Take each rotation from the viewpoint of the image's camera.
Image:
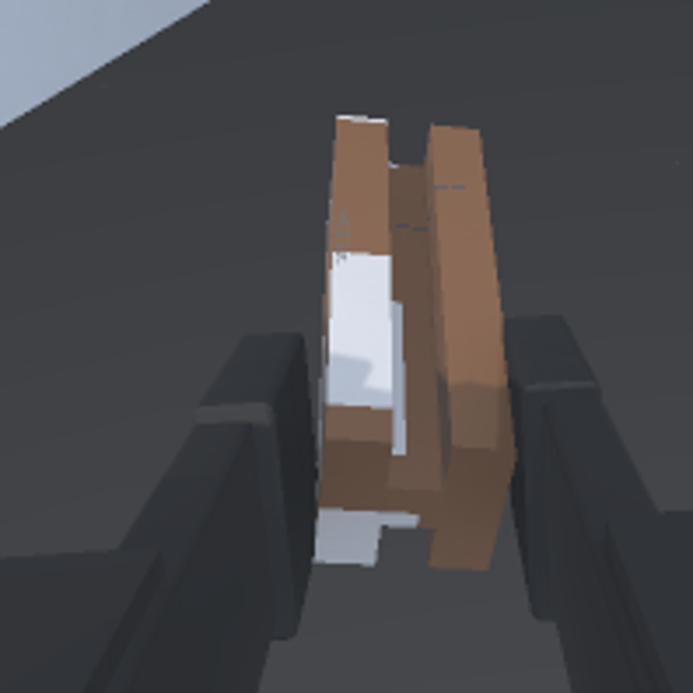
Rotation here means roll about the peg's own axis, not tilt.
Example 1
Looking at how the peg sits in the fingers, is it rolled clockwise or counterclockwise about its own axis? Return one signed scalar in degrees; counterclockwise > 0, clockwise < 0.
-11

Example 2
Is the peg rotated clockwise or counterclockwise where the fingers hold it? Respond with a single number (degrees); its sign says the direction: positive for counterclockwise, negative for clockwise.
-11
